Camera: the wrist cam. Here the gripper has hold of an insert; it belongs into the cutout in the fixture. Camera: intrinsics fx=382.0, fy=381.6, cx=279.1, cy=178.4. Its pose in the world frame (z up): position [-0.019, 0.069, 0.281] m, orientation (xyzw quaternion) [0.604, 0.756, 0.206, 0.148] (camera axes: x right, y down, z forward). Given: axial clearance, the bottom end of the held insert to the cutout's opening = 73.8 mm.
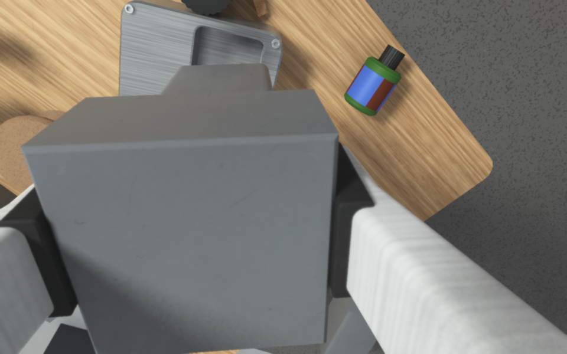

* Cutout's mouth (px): (225, 68)
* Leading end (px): (226, 109)
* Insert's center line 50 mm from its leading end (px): (219, 152)
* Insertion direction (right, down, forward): [-0.03, -0.49, 0.87]
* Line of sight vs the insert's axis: 18°
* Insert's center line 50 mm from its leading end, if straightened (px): (212, 156)
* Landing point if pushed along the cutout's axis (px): (237, 70)

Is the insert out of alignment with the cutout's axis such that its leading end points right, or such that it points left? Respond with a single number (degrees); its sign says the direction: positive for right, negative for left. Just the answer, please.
-3

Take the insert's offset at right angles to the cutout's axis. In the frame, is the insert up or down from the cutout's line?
It's down from the line in the frame.

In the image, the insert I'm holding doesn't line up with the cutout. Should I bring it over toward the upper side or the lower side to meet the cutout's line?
upper

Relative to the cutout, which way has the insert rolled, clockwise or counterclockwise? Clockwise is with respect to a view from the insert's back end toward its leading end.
Counterclockwise

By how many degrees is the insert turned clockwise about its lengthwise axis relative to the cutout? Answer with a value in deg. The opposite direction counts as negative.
-14

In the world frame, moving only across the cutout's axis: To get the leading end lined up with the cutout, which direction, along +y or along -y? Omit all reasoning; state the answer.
-y

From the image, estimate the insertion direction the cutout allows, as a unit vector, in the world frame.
[0.00, 0.00, -1.00]

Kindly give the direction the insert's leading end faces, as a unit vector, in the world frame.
[0.03, -0.04, -1.00]

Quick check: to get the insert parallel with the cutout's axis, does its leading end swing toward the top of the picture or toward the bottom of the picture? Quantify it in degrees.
Up, 1°

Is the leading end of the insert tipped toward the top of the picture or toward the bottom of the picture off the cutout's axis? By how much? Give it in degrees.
Down, 1°

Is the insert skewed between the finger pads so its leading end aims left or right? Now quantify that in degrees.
0°
